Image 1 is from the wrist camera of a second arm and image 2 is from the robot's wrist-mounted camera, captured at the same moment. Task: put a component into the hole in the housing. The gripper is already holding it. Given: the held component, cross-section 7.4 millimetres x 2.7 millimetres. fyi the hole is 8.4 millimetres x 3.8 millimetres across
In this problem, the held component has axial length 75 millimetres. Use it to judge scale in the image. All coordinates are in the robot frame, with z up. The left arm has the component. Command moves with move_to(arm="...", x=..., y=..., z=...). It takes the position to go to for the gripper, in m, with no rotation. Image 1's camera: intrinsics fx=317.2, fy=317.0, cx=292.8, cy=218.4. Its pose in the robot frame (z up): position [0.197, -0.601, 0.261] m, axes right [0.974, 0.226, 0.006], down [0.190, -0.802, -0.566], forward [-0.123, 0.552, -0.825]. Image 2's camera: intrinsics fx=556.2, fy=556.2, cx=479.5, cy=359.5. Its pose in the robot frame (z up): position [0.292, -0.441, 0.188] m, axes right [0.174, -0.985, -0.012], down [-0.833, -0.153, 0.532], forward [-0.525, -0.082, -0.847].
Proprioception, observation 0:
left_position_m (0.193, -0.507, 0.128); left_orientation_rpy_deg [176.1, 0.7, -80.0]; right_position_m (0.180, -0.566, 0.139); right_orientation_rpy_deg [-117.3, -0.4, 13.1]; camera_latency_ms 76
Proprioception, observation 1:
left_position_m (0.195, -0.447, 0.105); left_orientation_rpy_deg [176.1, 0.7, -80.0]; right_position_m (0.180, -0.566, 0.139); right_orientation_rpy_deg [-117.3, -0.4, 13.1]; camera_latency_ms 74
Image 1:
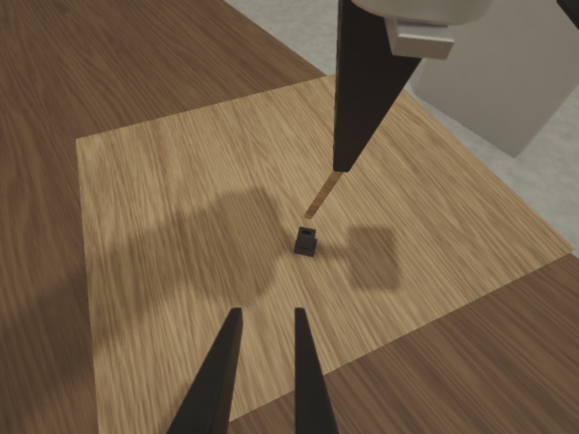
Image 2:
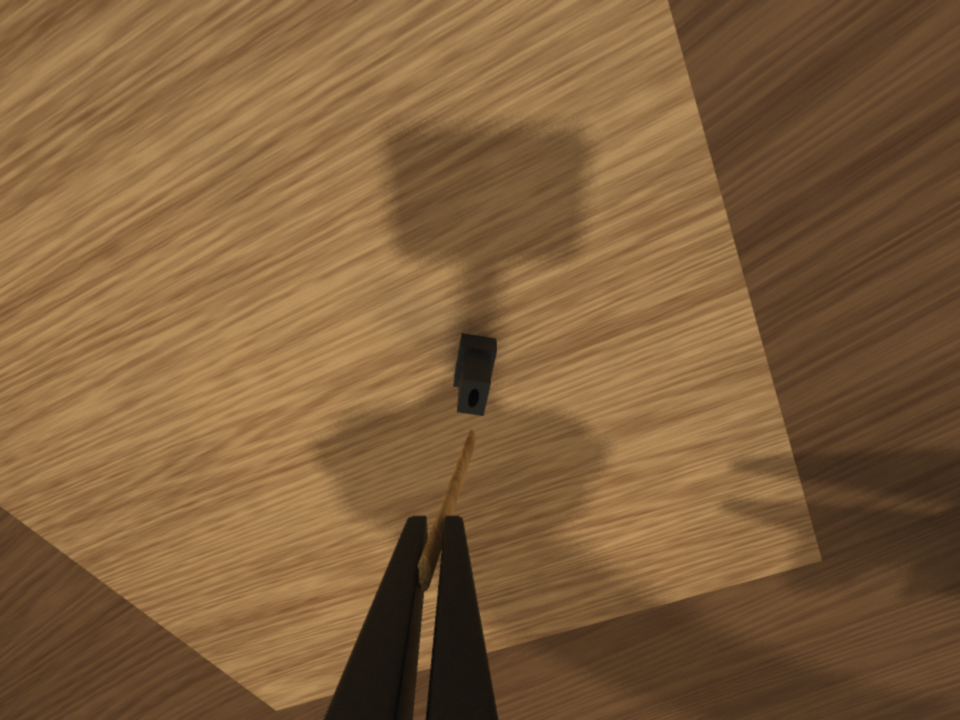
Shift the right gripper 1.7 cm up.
move_to(arm="right", x=0.180, y=-0.566, z=0.156)
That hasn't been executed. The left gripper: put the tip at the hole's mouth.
move_to(arm="left", x=0.195, y=-0.447, z=0.083)
